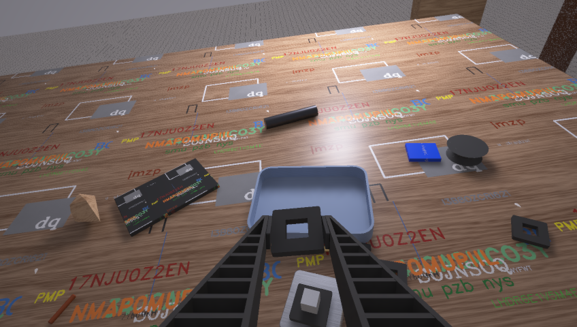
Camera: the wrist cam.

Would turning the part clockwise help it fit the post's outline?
Yes.
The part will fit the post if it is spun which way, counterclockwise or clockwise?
clockwise
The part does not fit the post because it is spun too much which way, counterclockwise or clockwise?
counterclockwise
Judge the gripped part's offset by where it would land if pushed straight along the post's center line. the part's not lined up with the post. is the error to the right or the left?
to the left
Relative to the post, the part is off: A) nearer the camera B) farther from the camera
A
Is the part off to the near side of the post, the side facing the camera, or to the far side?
near
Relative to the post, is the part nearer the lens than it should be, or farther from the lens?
Nearer
